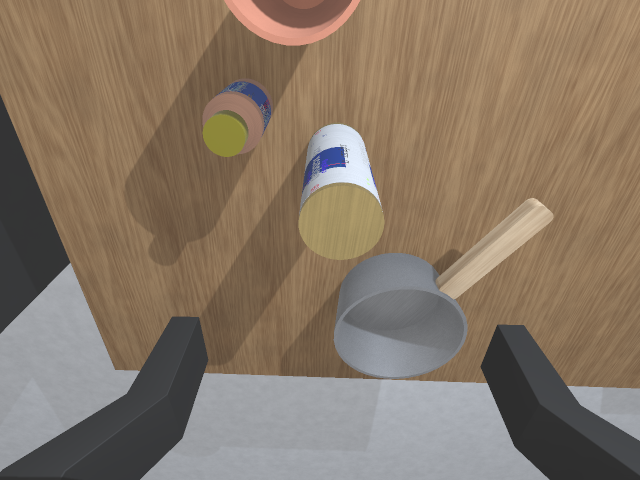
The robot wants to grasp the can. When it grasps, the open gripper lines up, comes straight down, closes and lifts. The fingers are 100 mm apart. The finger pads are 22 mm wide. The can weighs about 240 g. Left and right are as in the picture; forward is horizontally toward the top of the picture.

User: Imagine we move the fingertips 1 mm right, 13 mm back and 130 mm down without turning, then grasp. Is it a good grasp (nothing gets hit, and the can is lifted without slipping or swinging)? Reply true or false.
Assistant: true

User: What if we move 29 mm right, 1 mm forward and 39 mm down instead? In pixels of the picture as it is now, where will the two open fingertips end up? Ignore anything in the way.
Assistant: (293, 270) and (521, 275)

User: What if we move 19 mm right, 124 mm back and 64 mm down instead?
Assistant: (289, 392) and (436, 396)
